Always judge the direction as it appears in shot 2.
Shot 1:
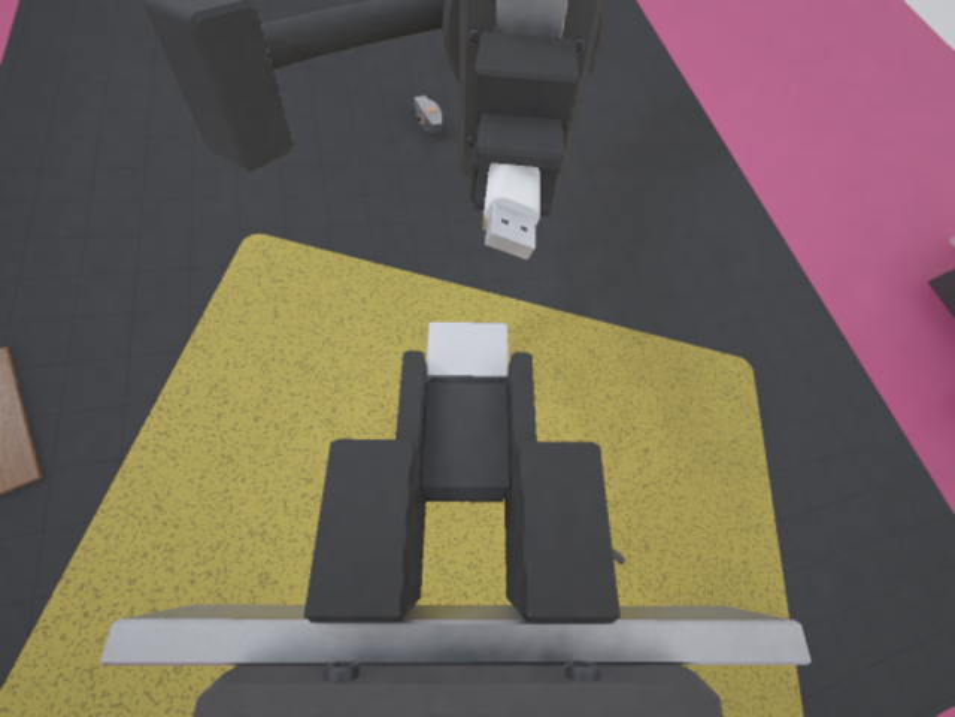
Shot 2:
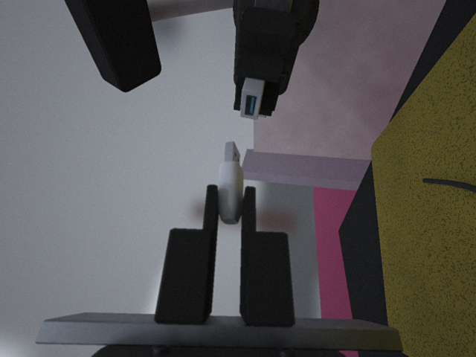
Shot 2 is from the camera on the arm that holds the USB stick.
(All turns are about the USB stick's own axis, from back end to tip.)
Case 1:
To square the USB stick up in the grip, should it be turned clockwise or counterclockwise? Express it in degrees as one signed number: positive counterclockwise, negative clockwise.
-18
